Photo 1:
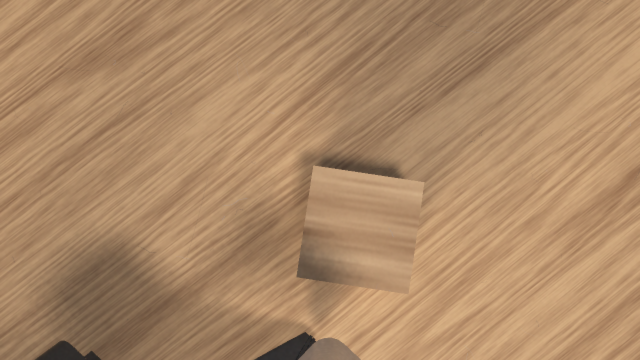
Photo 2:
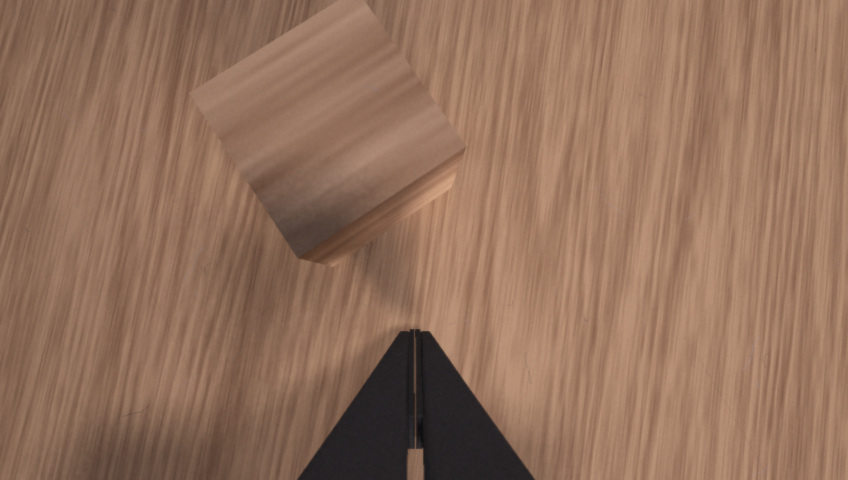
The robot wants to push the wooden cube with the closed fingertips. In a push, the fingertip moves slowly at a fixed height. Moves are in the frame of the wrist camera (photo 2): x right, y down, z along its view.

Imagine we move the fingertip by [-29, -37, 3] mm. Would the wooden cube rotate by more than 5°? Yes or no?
Yes
